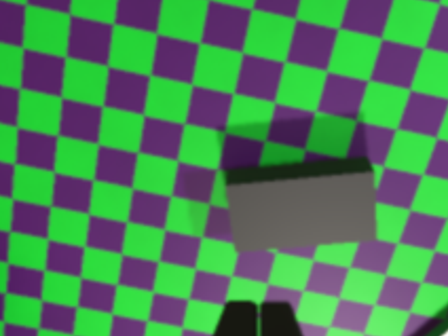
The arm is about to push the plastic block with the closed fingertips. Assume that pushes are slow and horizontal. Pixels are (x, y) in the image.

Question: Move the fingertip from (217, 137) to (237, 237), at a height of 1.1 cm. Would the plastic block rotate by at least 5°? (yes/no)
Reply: yes
